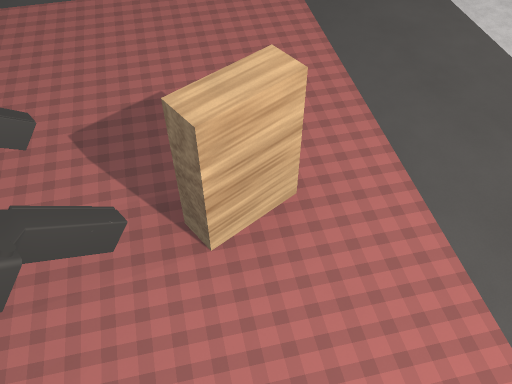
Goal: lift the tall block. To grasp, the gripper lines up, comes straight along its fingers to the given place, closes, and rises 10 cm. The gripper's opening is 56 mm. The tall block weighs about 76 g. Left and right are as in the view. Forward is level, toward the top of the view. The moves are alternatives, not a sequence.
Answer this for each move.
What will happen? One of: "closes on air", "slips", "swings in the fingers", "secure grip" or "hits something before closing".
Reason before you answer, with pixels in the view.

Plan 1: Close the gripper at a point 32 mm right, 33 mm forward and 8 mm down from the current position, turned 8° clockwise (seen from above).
Open fingertips: [140, 96] and [203, 171]
Their height above the table: 76 mm
Way in: clear.
The fingers overlap it by 2 mm from their tips.
They meet a corner or a slope.
That's too steep for friction to hold.
Answer: slips

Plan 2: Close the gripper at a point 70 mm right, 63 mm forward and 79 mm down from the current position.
Open fingertips: [227, 162] and [293, 217]
Their height above the table: 5 mm
Way in: a finger hits the table at [220, 169].
Answer: hits something before closing
